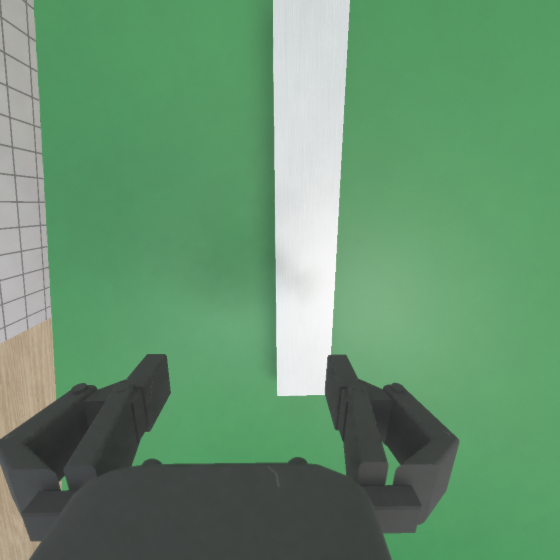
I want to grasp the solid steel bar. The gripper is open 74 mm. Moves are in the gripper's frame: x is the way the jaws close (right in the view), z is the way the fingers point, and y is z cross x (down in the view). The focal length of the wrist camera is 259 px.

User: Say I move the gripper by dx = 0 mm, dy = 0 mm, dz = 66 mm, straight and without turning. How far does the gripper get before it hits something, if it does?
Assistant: About 58 mm

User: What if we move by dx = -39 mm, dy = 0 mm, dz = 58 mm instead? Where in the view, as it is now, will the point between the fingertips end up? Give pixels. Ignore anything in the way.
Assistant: [199, 321]

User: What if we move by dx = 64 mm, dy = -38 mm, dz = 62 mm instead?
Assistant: [351, 267]
